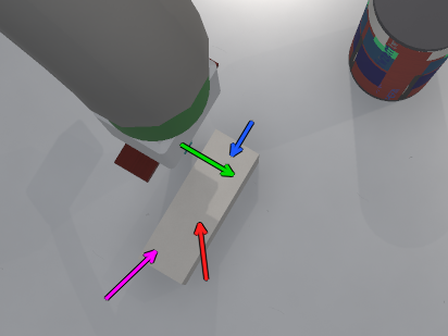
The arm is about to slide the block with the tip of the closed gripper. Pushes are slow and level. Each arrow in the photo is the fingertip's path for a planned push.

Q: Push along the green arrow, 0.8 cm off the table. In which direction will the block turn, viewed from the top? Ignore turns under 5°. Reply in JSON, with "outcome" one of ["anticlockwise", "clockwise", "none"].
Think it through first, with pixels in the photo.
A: The push goes from [182, 144] to [231, 174].
In the photo, it goes mostly right.
The center of mass is at [200, 208].
The push's line passes above the center of mass.
Pushing right, above the center of mass, turns it clockwise.
Answer: {"outcome": "clockwise"}
